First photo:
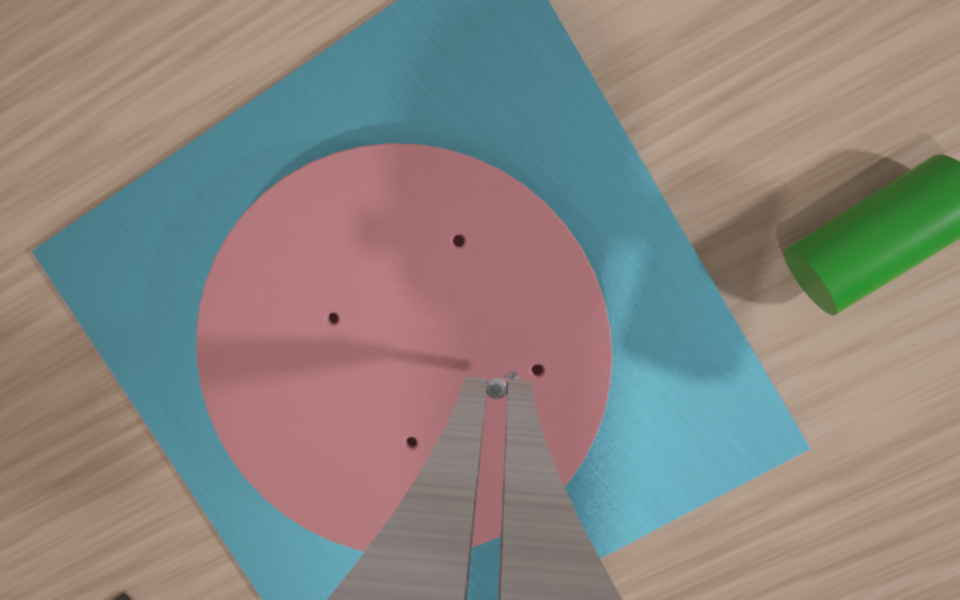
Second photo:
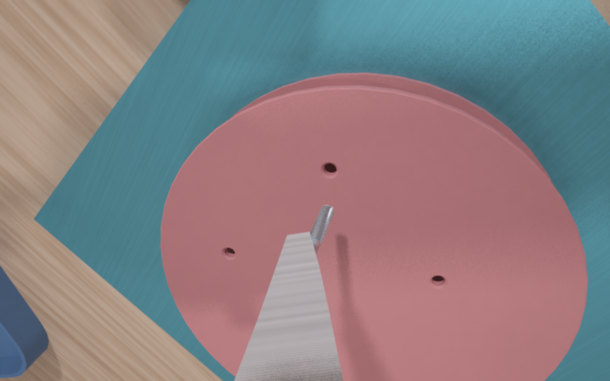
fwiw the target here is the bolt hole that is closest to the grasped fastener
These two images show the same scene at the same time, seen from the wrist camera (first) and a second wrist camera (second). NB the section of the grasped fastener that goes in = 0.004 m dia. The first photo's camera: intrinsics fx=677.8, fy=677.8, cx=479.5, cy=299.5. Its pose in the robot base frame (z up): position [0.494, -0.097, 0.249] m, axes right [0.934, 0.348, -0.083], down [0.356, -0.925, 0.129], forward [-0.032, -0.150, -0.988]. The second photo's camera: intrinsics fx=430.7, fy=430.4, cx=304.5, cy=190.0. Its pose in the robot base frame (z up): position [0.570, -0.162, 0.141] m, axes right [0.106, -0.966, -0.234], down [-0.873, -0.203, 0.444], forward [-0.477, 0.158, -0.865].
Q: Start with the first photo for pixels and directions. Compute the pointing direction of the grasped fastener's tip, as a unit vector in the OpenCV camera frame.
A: [0.23, -0.01, 0.97]
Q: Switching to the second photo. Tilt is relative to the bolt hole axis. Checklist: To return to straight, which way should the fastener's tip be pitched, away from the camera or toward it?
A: The tip should be pitched 10.7° away from the camera.
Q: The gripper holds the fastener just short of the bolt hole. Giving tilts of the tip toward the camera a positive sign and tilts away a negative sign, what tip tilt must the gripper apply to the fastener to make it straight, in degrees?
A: -10.7°
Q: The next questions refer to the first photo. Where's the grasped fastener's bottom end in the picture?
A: (513, 377)
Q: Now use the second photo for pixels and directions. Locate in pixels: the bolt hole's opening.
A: (329, 170)
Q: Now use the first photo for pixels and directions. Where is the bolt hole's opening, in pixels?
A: (537, 370)
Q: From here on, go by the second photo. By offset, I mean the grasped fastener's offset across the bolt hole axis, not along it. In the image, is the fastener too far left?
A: No
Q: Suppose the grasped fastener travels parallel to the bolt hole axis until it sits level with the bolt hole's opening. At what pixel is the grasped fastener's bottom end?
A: (334, 193)
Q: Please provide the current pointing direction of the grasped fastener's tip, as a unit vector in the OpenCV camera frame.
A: [0.31, -0.58, 0.76]
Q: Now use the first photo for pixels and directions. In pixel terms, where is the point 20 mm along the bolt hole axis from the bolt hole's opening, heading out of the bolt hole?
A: (537, 385)
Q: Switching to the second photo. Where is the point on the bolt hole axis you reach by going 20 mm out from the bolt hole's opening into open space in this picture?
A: (315, 201)
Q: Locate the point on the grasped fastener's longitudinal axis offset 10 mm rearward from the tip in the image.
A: (318, 232)
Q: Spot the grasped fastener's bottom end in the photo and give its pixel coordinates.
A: (327, 209)
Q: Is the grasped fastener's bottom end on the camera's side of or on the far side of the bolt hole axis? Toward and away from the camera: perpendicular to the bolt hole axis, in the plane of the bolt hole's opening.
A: Far side
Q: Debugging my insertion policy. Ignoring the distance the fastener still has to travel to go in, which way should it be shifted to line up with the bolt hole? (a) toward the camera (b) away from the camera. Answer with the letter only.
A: a
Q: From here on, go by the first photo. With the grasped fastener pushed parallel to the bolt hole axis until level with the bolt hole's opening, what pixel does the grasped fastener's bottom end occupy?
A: (514, 369)
